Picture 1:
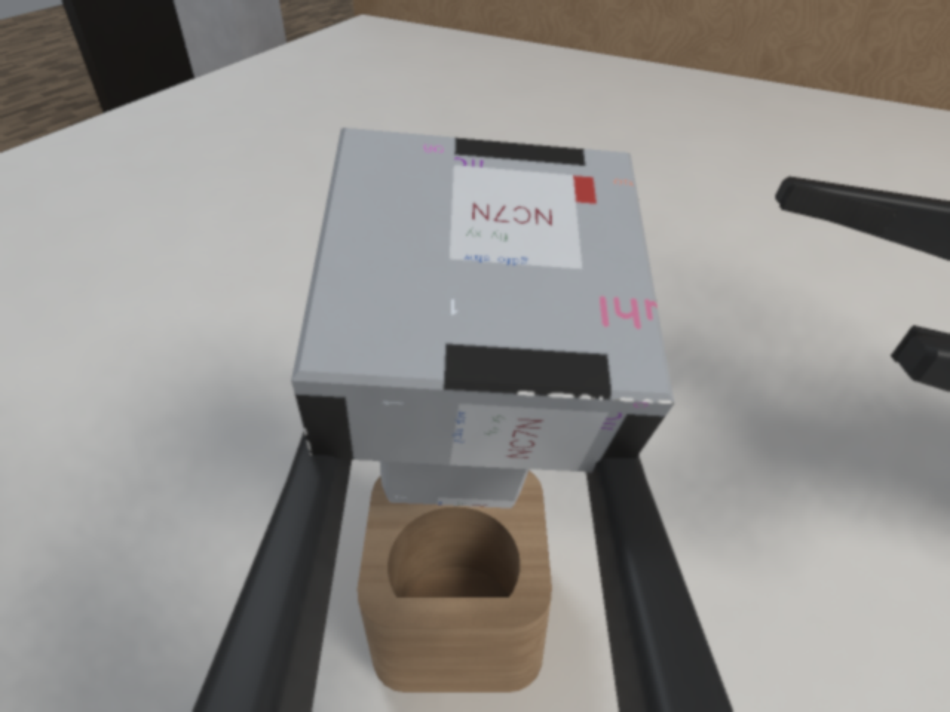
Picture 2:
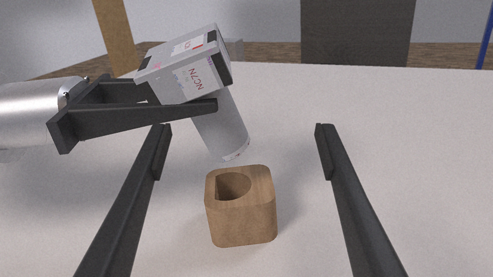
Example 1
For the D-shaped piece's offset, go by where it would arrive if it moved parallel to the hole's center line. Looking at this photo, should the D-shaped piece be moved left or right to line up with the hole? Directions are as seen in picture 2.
It should be moved left.

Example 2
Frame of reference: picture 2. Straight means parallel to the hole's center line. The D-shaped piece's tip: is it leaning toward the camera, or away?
away

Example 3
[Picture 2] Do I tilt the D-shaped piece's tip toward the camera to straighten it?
Yes.

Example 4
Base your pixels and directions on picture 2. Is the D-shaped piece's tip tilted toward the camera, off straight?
No.

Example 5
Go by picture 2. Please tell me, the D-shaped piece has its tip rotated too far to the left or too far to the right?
Too far to the right.

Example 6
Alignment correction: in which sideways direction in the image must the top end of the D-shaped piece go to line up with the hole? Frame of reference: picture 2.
Right
